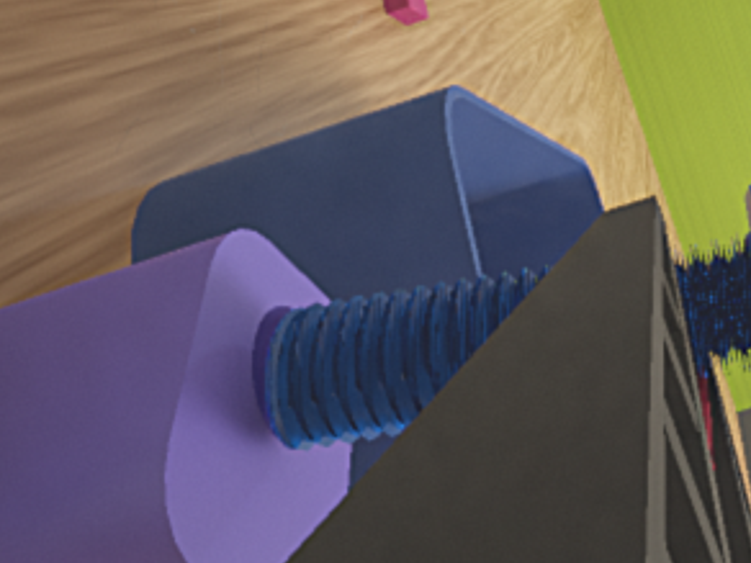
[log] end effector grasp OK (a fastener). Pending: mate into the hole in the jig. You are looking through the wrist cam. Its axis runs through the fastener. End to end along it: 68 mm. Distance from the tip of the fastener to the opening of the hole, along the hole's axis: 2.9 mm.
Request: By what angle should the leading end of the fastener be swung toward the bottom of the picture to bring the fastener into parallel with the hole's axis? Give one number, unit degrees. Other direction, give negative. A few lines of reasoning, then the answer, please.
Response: Leading end at x=294, y=377
50 mm back along its center line: x=713, y=306
If it were straight, that would be at x=698, y=244
The difference has a component of 64.6 px toward the bottom of the picture
At about 8.96 px/mm, that's 64.6 / 8.96 = 7.2 mm
Its rear end leans asin(7.2 / 50) = 8° that way, so its leading end points toward the top of the picture
Answer: 8

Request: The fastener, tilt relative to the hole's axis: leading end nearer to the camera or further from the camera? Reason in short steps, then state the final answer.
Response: If it were straight, the fastener would be seen about 62° from end-on
It's seen about 65° from end-on
Its rear end leans 65 - 62 = 3° further from the camera, so its leading end points nearer to the camera
Answer: nearer

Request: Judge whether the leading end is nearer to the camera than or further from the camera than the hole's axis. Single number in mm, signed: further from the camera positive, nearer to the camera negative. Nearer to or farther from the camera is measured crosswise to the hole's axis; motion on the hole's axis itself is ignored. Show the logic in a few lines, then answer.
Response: Leading end at x=294, y=377, hole at x=290, y=373
Gap along the axis ≈ 2.9 mm
Pushed straight in, it lands at x=271, y=384
Its miss has a component of 21.0 px nearer to the camera
Scale that way ≈ 4.59 px/mm
Offset = 21.0 / 4.59 = 4.6 mm
Answer: -4.6
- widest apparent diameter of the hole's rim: 141 px
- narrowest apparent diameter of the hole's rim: 71 px
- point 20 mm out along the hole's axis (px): x=444, y=322
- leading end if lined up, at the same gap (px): x=312, y=365
